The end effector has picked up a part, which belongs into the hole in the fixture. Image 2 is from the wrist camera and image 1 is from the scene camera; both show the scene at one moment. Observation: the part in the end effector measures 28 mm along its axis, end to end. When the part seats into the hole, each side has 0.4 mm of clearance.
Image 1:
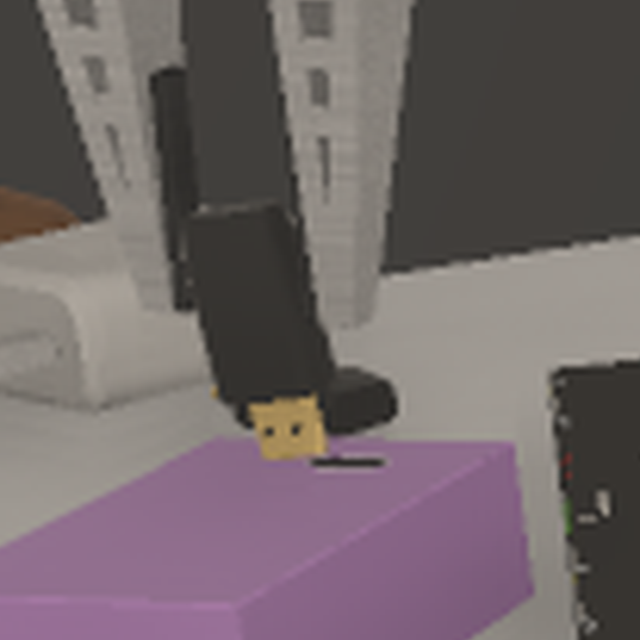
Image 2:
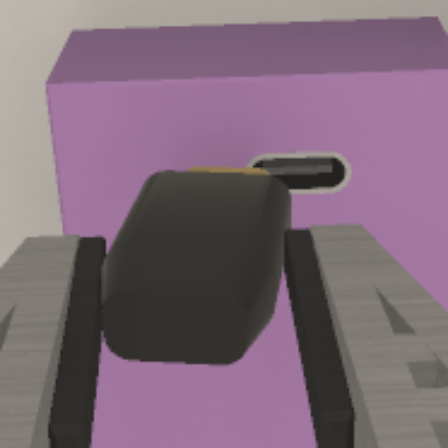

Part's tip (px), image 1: (296, 456)
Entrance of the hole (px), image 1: (348, 462)
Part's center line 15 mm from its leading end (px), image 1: (262, 325)
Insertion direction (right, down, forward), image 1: [0.08, 0.93, 0.36]
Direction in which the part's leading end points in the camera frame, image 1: [0.19, 0.93, 0.31]
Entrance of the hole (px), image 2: (297, 173)
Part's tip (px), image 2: (228, 178)
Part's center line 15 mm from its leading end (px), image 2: (202, 248)
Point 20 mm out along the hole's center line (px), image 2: (306, 271)
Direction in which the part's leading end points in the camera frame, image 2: [0.11, -0.42, 0.90]
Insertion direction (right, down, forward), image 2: [-0.01, -0.42, 0.91]
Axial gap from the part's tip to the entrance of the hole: 1 mm
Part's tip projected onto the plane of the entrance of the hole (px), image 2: (228, 175)
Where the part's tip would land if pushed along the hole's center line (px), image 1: (297, 461)
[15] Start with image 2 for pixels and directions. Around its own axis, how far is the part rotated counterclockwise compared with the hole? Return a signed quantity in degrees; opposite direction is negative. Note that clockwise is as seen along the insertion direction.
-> -1
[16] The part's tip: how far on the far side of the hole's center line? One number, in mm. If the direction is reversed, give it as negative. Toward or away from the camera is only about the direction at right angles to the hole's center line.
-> 0
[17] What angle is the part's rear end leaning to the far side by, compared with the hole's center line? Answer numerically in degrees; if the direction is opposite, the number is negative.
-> 0
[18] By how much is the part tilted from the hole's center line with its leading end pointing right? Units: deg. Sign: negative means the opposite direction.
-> +7
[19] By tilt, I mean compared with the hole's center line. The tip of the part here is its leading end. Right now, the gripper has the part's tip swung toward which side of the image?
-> Right
